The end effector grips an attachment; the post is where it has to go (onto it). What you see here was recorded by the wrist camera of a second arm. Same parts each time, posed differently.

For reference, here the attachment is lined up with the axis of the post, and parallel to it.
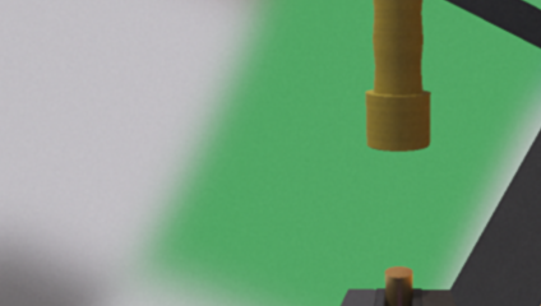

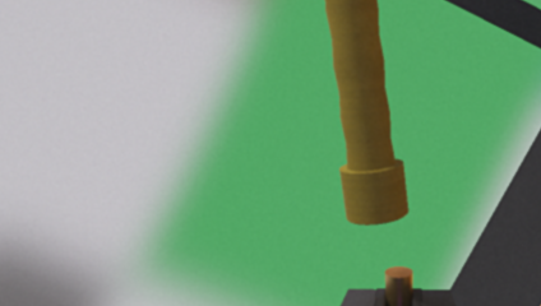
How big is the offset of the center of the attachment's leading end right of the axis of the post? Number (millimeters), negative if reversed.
-4
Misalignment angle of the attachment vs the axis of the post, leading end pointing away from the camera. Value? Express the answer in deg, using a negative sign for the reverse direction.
-1
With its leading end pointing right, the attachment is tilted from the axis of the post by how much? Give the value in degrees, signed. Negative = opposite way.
6
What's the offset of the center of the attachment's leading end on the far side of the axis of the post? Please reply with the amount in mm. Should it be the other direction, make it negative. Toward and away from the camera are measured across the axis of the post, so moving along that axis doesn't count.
-3
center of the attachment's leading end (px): [377, 215]
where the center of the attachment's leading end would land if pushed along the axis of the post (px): [378, 277]

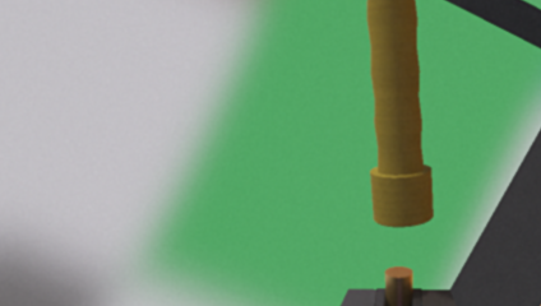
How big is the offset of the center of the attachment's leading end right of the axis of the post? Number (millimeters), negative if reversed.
1
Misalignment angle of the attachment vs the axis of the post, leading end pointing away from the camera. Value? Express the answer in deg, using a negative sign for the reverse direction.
0
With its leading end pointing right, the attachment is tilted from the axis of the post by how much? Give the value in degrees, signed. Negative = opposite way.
3
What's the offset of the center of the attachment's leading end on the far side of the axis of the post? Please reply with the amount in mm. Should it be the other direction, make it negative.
2
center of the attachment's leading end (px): [403, 218]
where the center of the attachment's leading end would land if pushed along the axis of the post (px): [403, 269]

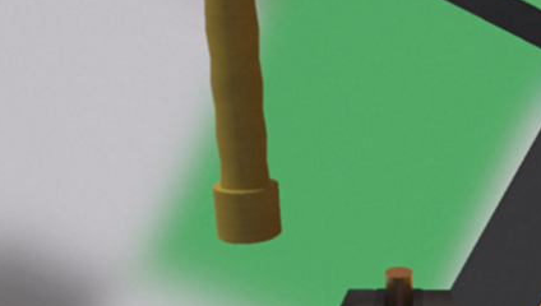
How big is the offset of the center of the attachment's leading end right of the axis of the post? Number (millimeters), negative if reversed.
-31
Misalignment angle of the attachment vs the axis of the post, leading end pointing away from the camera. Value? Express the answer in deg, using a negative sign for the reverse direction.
-1
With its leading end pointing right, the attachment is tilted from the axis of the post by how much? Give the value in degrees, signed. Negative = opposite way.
0
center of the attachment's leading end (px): [250, 234]
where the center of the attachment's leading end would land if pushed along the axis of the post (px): [253, 277]

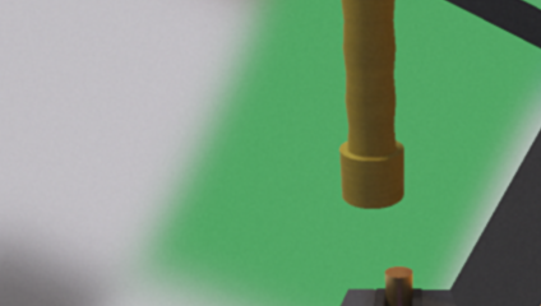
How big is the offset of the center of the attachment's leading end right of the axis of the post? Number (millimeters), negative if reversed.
-5
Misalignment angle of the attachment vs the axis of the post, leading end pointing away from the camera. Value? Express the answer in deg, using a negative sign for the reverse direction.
10
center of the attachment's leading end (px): [373, 195]
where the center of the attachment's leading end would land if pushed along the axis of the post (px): [374, 272]

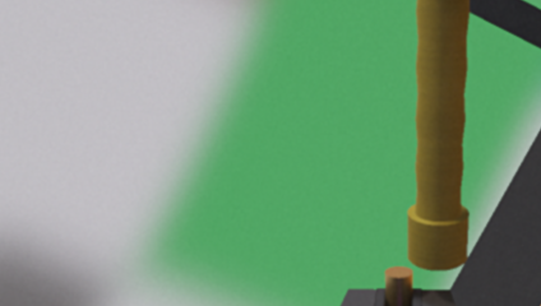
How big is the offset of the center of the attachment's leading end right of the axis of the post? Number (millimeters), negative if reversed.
8
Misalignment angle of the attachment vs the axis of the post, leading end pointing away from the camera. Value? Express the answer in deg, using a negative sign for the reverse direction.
6
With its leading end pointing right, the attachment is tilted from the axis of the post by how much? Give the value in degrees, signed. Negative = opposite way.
0
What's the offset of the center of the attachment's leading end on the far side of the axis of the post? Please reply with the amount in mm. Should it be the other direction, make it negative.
0
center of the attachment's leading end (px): [437, 257]
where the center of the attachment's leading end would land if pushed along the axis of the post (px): [437, 272]

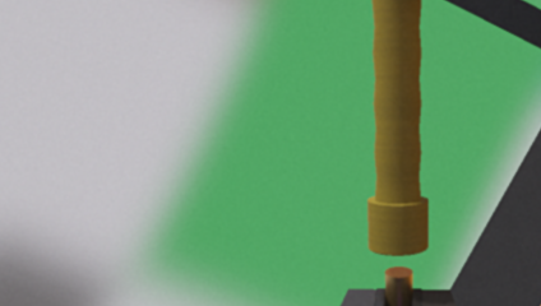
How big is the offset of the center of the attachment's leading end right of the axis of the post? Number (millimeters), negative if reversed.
0
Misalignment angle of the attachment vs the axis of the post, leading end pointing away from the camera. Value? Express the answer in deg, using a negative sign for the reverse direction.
-6
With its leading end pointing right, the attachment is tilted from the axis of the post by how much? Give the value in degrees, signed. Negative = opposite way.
0
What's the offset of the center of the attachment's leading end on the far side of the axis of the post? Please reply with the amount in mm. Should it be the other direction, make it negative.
0
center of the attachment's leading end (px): [398, 248]
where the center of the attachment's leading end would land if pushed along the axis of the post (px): [398, 272]

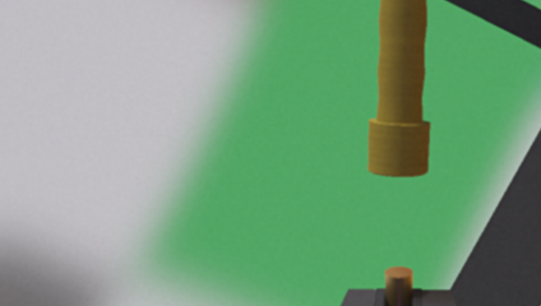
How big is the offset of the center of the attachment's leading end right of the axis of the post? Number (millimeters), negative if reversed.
0
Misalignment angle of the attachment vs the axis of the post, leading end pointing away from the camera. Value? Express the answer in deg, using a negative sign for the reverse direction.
-3
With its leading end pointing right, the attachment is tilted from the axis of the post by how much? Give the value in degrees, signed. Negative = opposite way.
-2
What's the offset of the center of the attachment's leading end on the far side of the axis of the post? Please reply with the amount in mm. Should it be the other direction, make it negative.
4
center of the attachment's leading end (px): [398, 171]
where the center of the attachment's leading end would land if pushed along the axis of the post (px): [398, 264]
